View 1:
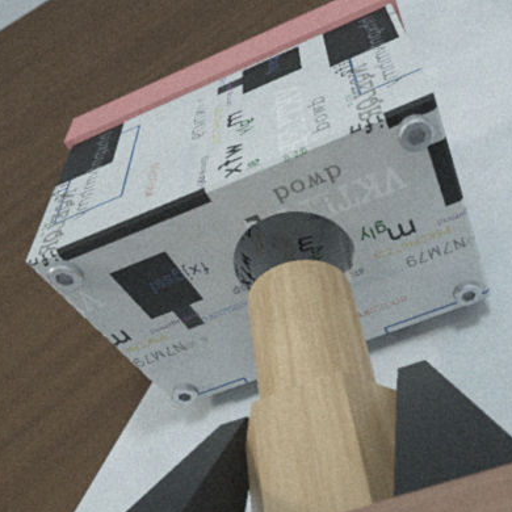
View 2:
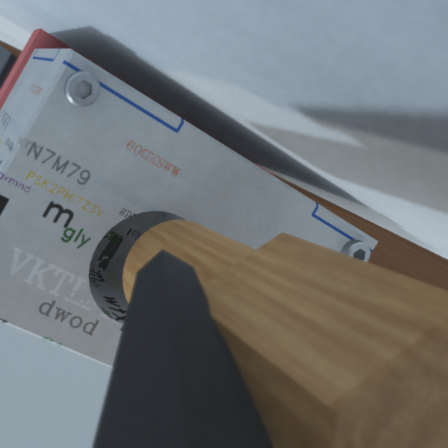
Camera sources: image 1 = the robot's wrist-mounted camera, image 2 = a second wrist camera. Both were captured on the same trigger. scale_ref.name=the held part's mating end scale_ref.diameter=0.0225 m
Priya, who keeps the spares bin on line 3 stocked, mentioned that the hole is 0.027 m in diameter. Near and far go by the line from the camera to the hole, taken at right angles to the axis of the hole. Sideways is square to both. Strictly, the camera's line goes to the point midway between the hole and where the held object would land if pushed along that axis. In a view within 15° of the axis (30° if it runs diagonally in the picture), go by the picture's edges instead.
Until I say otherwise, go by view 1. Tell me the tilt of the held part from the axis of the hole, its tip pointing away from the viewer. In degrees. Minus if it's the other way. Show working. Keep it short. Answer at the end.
If it were straight, the held part would be seen about 41° from end-on
It's seen about 47° from end-on
Its tail end leans 47 - 41 = 6° away from the viewer, so its tip points toward the viewer
Answer: -6
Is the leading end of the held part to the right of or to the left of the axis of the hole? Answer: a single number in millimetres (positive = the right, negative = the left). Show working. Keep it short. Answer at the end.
Tip at (298, 291), hole at (295, 263)
Gap along the axis ≈ 5.6 mm
Pushed straight in, it lands at (297, 274)
Its miss has a component of 0.6 px to the right
Scale that way ≈ 4.52 px/mm
Offset = 0.6 / 4.52 = 0.1 mm
Answer: 0.1
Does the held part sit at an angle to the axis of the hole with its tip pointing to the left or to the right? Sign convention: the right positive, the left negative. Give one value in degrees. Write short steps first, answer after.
Tip at (298, 291)
30 mm back along its center line: (321, 406)
If it were straight, that would be at (308, 398)
The difference has a component of 12.7 px to the right
At about 5.38 px/mm, that's 12.7 / 5.38 = 2.4 mm
Its tail end leans asin(2.4 / 30) = 5° that way, so its tip points to the left
Answer: -5
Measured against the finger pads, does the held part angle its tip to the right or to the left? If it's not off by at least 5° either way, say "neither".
neither
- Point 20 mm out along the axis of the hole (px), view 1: (301, 326)
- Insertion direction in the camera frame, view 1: [-0.14, -0.72, 0.68]
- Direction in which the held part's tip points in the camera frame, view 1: [-0.21, -0.78, 0.59]
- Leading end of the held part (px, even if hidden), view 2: (170, 271)
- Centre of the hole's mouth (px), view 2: (149, 270)
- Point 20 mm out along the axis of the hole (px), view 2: (189, 318)
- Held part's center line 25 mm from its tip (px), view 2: (240, 320)
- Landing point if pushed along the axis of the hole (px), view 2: (160, 260)
